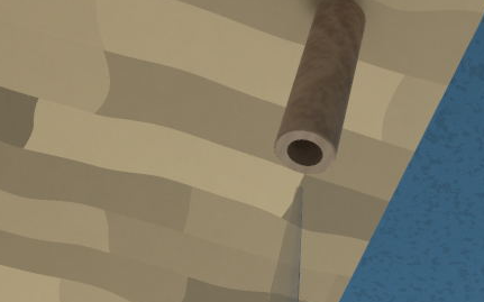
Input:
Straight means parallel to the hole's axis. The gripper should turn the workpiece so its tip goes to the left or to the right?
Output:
So the tip goes to the right.
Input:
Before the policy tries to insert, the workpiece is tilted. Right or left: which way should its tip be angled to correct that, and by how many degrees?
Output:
Right, 5 degrees
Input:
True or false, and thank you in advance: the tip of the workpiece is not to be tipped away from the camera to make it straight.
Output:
True
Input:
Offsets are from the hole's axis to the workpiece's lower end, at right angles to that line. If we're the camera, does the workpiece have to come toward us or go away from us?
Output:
away from us
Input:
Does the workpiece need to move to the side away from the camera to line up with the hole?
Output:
Yes
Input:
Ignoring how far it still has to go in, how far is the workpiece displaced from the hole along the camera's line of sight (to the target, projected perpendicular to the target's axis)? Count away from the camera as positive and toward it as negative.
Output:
-4 mm
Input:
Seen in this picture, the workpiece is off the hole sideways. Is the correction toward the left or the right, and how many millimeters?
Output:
Toward the left, 1 mm
